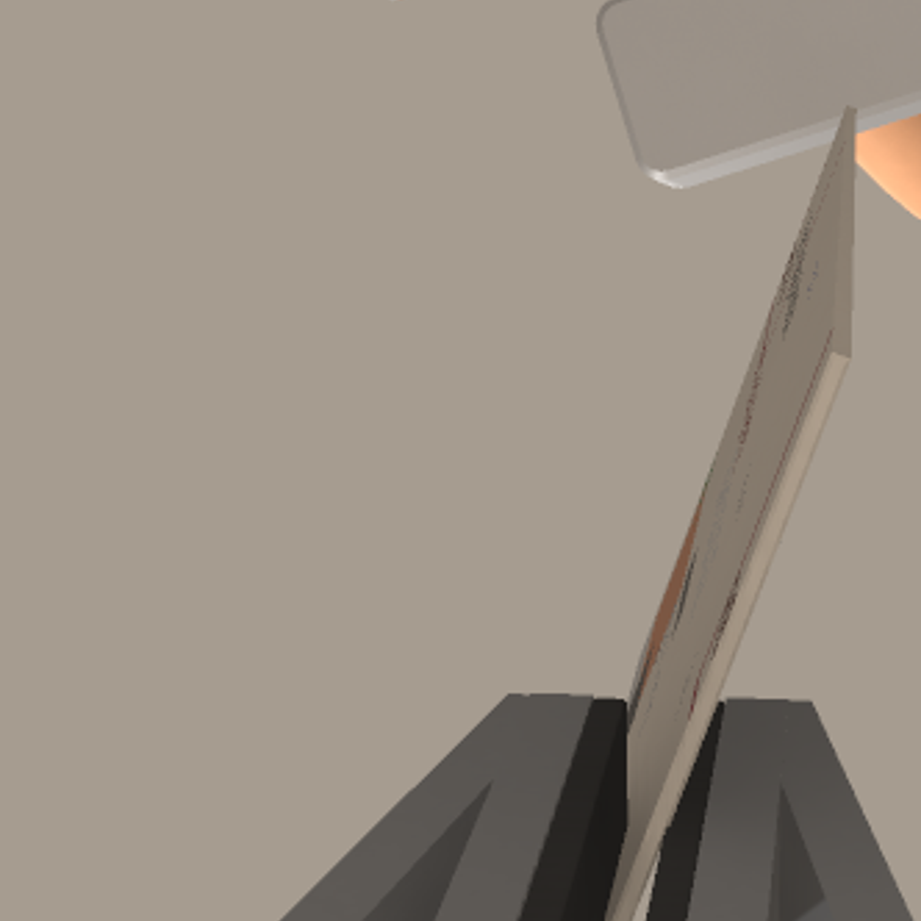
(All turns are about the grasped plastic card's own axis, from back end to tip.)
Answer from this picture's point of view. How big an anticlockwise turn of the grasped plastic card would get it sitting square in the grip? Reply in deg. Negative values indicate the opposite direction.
19.6

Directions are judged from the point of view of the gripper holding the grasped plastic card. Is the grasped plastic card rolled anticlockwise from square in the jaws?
No

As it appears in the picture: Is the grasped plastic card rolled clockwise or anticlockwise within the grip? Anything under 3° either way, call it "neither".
Clockwise

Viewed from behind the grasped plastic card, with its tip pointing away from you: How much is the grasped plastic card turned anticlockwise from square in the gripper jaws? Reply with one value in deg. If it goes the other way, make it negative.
-19.6
